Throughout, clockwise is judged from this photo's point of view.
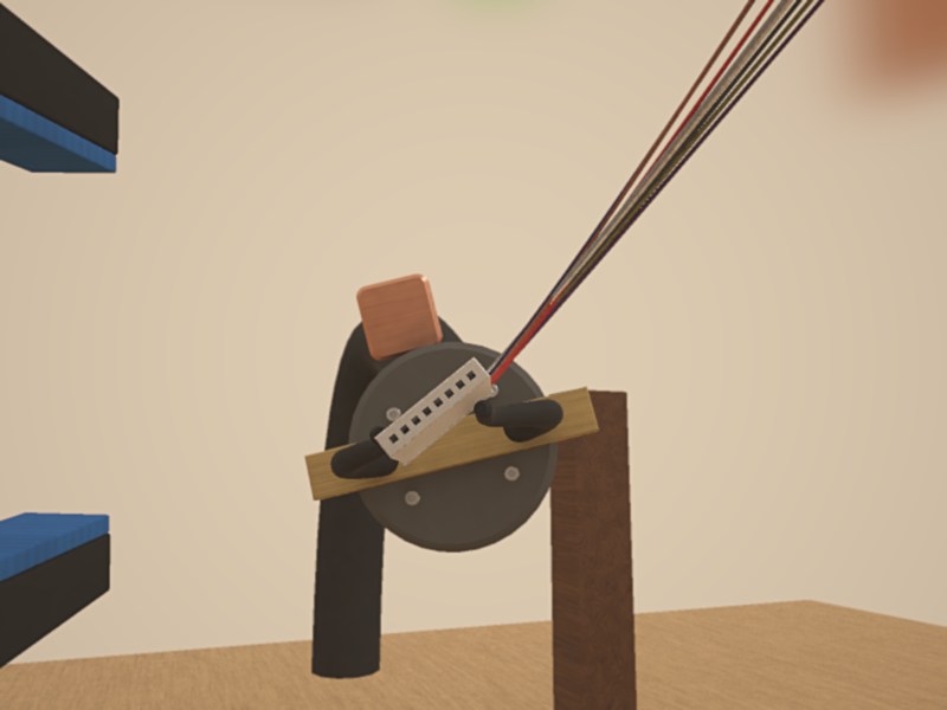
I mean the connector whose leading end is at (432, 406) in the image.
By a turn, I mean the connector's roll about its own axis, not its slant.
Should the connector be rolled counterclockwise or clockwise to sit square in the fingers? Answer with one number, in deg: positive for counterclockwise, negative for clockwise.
-26
